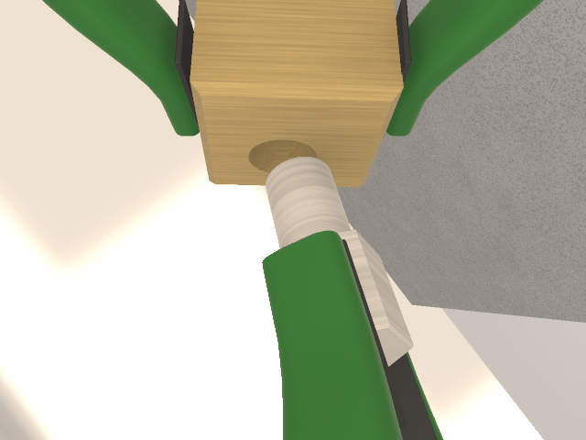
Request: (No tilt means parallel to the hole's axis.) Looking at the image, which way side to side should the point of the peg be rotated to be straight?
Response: Right

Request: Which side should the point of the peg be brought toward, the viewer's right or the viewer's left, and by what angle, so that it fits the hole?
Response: The viewer's right, 11.1°

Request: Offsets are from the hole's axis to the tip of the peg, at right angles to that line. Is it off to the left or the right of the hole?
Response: right

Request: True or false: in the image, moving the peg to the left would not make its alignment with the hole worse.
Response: True

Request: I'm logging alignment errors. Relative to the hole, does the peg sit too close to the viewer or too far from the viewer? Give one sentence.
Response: It sits too far from the viewer.

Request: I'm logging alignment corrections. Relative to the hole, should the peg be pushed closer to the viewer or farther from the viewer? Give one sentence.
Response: It should be pushed closer to the viewer.

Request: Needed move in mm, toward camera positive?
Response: 3 mm

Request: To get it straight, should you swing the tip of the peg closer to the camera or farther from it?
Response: closer

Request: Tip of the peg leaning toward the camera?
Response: No

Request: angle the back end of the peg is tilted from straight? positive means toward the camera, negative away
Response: +16.9°
